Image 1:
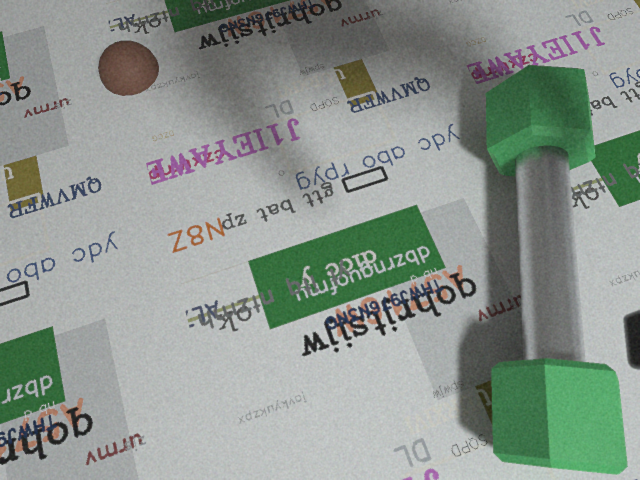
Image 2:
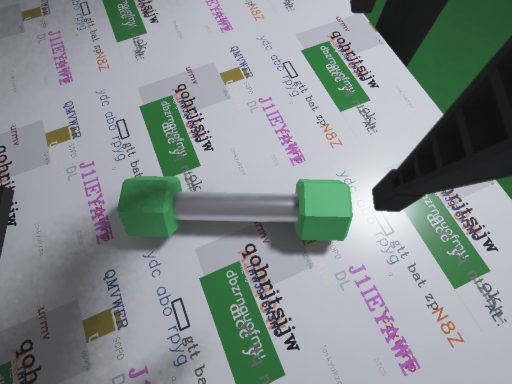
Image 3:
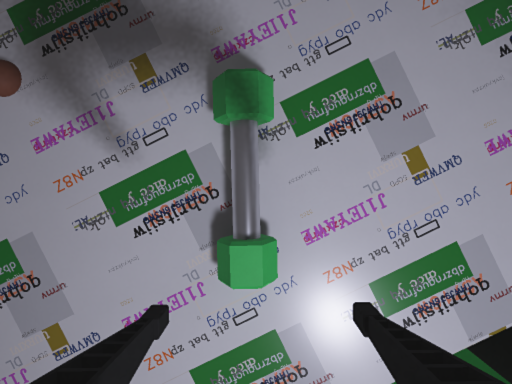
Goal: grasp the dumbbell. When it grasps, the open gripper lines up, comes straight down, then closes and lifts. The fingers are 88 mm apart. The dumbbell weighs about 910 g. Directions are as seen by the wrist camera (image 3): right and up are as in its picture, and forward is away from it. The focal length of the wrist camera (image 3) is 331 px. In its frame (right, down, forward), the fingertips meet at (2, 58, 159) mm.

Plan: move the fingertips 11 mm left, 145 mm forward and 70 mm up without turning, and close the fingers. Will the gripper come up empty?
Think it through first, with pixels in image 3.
Open fingertips: (198, 179) and (294, 178)
Their height above the table: 6 mm
Way in: clear.
The fingers overlap it by 28 mm from their tips.
Width at the pads: 23 mm
Once gripped, the pads press on it about 5° from head-on.
Weight: about 910 g
Center of mass: (245, 180), 1 mm horizontally from the middle of where it's gripped
The pads can hold that.
Answer: No.
